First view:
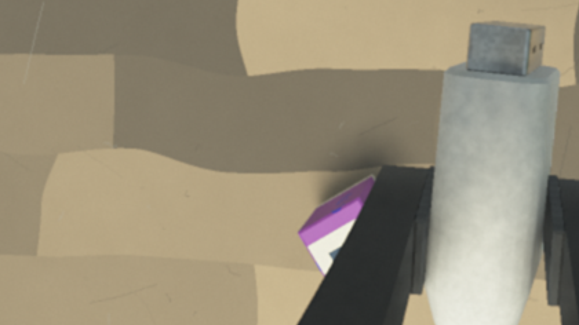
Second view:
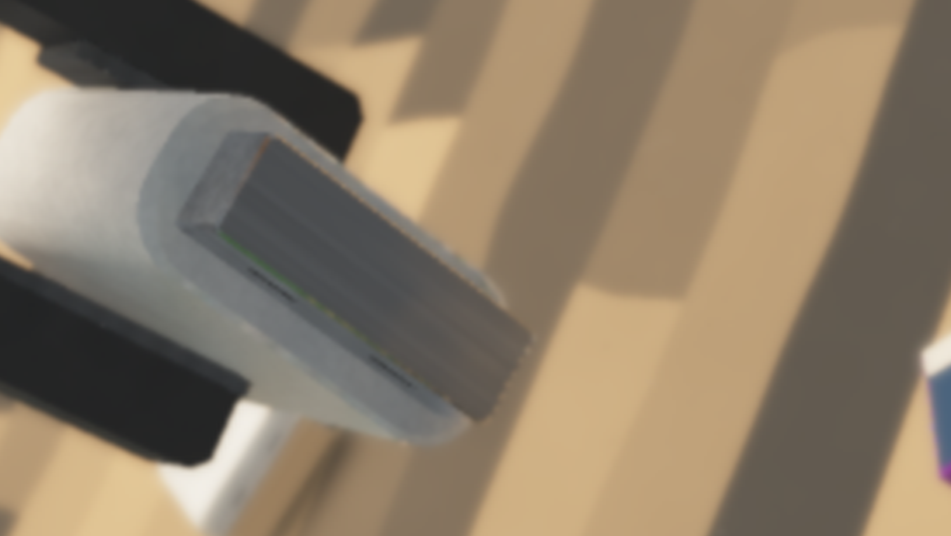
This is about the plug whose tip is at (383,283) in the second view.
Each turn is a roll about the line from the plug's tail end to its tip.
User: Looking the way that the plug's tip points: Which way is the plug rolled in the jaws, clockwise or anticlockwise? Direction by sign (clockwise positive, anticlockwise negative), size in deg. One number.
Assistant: -6

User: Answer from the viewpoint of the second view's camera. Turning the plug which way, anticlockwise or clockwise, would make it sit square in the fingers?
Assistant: Anticlockwise

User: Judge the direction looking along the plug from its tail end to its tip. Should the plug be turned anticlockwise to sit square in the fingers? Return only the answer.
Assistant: No

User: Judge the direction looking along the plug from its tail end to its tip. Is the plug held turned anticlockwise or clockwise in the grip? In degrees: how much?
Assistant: 6° anticlockwise
